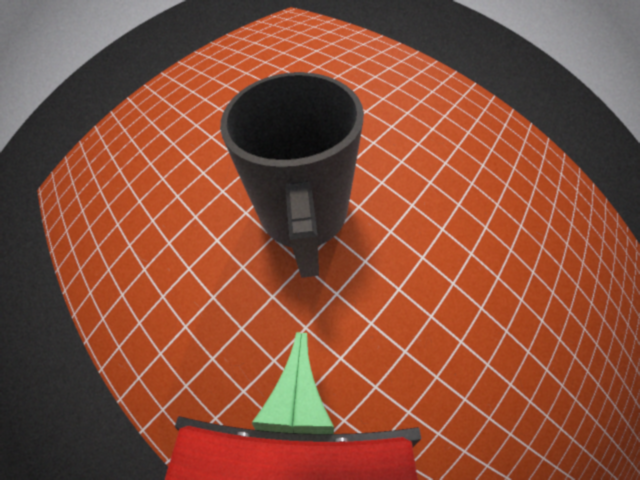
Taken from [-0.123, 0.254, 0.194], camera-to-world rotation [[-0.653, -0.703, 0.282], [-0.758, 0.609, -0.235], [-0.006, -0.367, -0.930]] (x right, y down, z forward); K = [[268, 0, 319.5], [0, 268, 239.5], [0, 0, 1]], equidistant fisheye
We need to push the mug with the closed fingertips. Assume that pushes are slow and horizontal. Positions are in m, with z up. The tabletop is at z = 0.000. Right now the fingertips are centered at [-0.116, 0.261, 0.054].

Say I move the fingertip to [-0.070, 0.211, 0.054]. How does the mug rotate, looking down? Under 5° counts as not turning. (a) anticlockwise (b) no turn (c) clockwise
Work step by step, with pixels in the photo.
The push goes from [302, 339] to [317, 219].
In the photo, it goes mostly up.
The center of mass is at [299, 182]. Projected to the push's height, it's at [298, 175].
The push's line passes right of the center of mass.
Pushing up, right of the center of mass, turns it counterclockwise.
Answer: a

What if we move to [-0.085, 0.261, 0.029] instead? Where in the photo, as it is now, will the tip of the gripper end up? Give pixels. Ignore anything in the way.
[272, 300]

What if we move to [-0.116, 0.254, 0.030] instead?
[314, 332]
